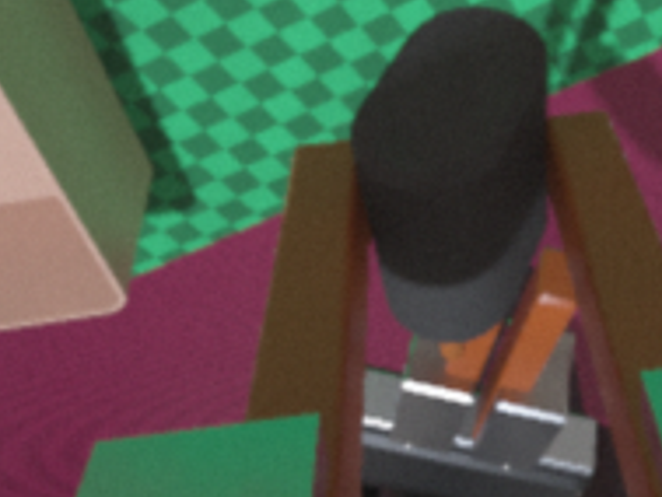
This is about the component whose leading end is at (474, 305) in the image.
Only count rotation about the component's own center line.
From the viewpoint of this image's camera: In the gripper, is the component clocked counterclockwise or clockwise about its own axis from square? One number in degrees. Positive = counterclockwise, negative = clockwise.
-30.3
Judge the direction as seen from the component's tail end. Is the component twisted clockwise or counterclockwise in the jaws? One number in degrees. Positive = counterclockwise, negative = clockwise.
-30.3
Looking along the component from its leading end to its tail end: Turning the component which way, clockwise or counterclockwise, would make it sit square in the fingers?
Clockwise
